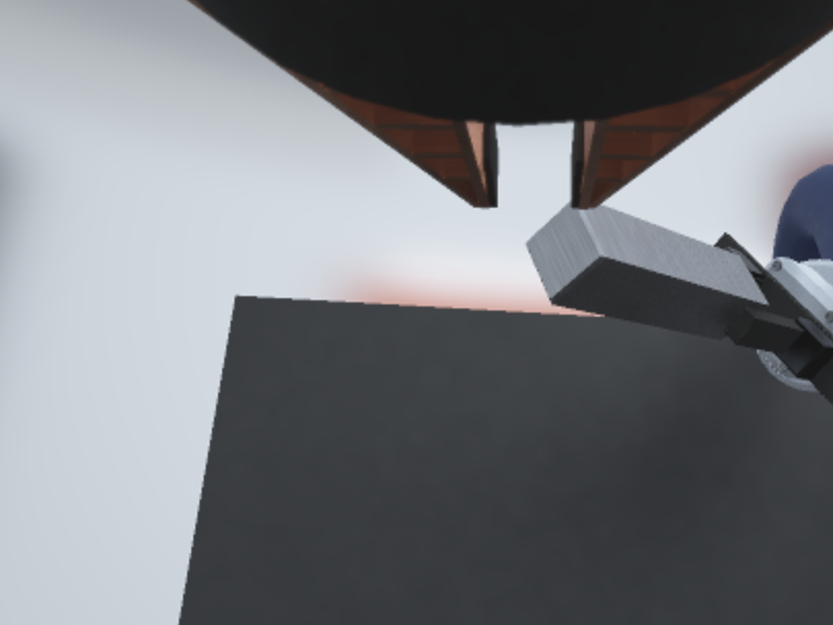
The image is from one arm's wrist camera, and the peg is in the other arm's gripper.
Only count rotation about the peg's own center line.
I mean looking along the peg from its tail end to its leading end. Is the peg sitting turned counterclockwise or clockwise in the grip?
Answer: counterclockwise
